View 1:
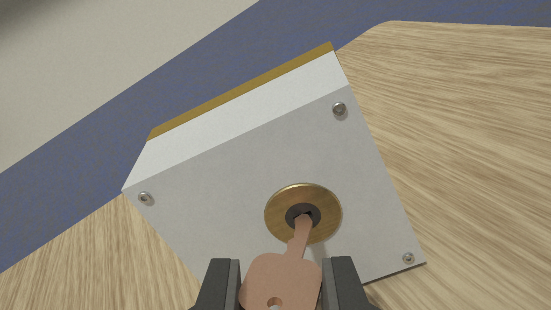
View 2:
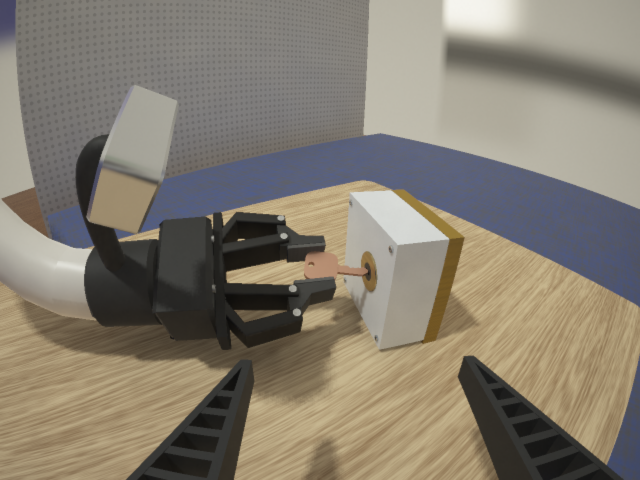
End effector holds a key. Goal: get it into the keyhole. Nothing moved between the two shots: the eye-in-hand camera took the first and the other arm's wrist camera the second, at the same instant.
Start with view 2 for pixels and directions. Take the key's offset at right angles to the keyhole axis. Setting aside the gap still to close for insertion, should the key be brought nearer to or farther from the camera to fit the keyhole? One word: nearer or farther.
farther
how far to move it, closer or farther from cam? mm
farther, 0.8 mm
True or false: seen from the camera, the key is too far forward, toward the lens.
True
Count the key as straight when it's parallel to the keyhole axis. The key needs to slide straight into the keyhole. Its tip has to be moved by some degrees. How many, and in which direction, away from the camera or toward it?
12 degrees, away from the camera.
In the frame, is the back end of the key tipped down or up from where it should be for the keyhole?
up
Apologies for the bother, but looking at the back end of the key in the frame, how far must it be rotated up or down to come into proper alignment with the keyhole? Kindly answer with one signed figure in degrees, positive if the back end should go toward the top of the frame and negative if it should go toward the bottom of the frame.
-13°
